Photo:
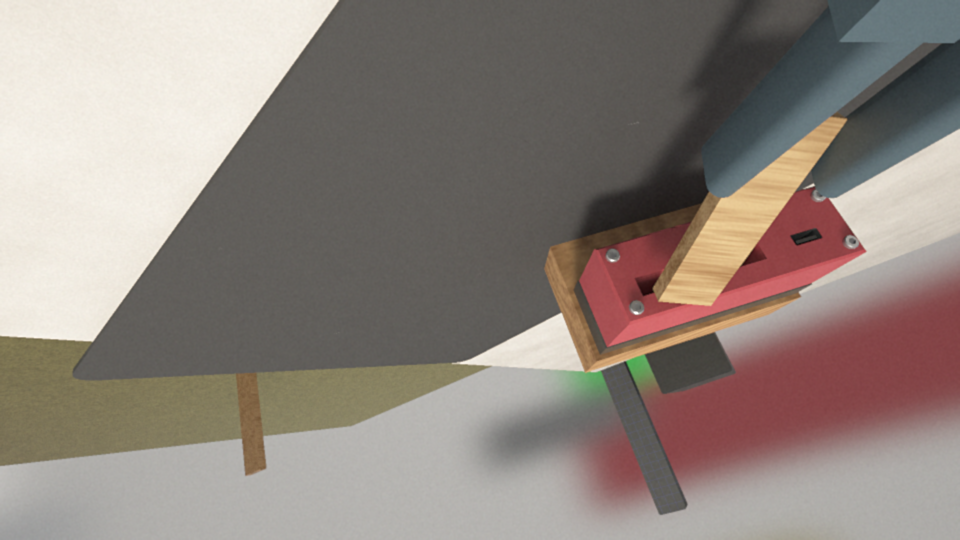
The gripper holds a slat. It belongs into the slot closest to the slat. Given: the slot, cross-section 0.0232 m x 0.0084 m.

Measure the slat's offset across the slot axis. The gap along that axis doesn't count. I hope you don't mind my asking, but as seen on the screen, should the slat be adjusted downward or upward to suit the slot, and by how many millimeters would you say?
Upward, 9.8 mm
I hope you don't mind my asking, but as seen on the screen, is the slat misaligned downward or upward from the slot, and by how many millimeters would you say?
Downward, 9.8 mm
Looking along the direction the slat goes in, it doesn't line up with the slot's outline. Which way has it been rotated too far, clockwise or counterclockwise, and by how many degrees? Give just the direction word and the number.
clockwise 17
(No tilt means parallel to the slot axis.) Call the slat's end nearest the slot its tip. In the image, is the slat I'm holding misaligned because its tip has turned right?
No
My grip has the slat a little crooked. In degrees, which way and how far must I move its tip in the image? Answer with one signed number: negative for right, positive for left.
-10°
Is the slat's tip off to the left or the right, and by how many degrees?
The left, 10°
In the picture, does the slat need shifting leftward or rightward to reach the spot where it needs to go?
It needs shifting leftward.
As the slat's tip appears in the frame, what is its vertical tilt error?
Tip tilted down
